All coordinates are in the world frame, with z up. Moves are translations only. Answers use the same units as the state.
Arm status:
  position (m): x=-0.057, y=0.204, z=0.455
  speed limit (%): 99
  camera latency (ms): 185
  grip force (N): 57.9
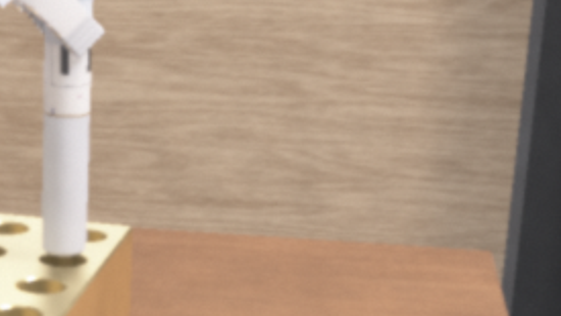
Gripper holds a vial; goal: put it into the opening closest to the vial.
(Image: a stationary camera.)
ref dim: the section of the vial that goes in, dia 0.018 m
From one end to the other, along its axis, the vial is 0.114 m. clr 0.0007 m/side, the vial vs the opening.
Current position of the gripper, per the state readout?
x=-0.057, y=0.204, z=0.455
